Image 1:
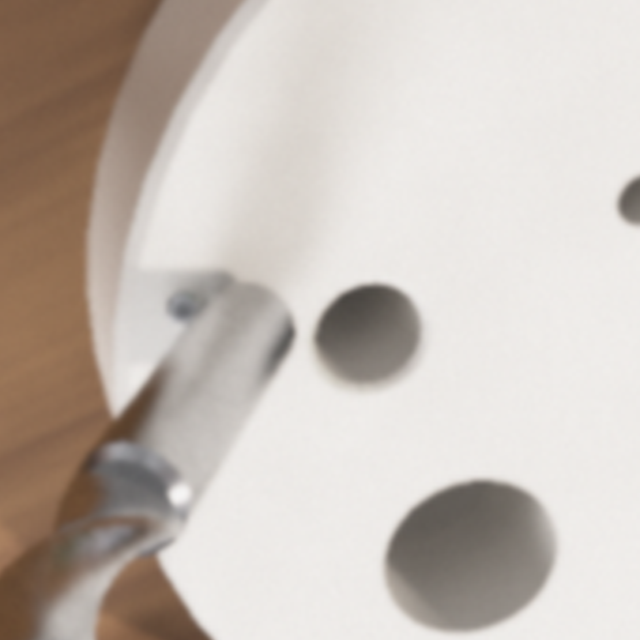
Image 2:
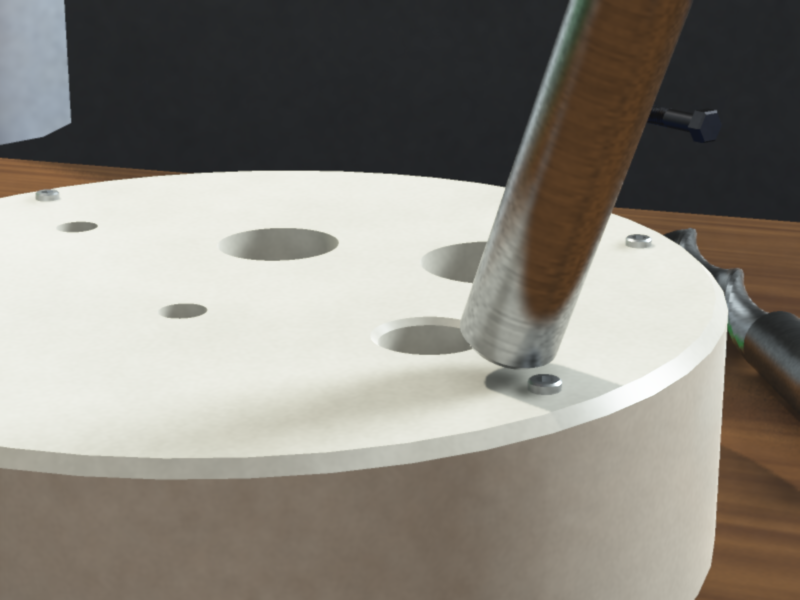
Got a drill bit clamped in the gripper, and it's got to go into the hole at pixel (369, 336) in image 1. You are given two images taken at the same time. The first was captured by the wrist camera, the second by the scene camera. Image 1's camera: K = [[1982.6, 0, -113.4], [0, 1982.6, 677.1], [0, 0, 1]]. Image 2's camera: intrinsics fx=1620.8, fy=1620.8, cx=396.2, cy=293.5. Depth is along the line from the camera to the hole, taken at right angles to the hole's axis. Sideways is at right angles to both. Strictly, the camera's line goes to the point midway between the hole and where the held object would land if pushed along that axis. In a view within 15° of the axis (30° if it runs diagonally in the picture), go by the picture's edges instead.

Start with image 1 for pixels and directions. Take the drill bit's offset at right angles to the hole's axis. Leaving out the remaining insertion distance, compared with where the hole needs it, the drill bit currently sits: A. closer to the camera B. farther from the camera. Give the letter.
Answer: A
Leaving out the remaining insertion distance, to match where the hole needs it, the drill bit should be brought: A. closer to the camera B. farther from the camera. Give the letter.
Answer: B
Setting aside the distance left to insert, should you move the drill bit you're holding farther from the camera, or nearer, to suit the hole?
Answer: Farther
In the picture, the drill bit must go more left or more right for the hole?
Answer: More right
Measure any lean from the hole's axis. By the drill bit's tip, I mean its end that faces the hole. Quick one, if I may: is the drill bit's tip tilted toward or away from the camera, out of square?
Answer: Away
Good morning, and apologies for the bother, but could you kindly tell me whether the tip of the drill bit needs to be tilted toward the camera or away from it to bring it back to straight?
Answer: Toward
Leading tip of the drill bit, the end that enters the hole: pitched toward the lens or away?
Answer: Away
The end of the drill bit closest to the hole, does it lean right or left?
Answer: It leans right.
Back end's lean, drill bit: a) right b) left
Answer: b
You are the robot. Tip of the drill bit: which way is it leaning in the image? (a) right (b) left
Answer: a
